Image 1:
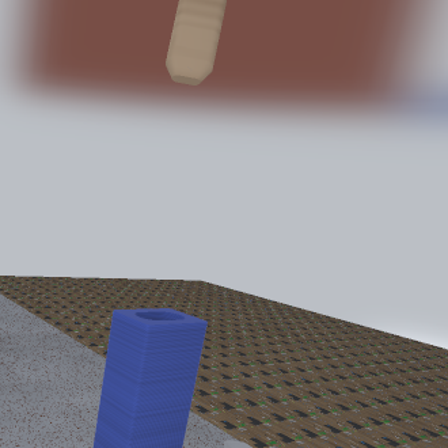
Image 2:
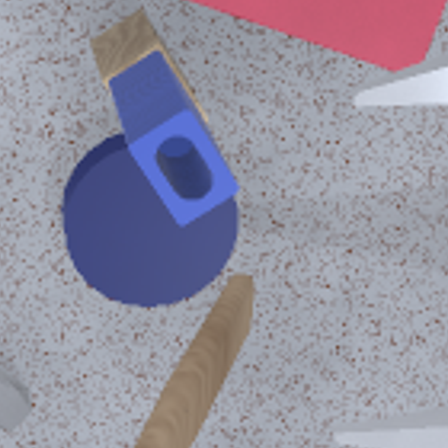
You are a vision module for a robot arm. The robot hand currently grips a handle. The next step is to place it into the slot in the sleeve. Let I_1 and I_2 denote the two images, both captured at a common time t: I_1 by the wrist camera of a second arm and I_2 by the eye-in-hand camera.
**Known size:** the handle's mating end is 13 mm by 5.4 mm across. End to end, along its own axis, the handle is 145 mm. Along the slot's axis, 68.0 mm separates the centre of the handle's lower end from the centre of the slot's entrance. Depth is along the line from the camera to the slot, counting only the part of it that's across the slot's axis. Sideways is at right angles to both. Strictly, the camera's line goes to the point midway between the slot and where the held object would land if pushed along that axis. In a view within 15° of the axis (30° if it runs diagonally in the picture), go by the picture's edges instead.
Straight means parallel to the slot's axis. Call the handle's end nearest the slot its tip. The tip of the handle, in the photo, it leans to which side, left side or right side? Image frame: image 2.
right

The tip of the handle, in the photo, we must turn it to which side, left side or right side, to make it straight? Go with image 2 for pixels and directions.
left

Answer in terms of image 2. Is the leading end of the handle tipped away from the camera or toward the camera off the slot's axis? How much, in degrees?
Away, 13°

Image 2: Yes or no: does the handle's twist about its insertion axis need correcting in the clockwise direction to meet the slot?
No

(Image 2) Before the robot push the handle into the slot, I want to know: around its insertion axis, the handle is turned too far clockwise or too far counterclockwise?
Too far clockwise

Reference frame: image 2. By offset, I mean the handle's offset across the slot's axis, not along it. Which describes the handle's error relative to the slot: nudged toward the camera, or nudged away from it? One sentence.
It's nudged away from the camera.
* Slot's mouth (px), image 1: (160, 315)
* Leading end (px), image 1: (186, 80)
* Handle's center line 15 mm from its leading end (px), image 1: (196, 30)
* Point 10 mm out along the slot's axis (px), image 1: (165, 285)
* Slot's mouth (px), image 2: (184, 168)
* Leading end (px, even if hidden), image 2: (242, 298)
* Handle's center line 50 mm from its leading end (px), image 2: (192, 389)
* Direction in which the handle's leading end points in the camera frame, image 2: [0.34, -0.20, 0.92]
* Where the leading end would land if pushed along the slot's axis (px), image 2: (195, 186)
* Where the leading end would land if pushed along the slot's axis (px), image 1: (146, 316)
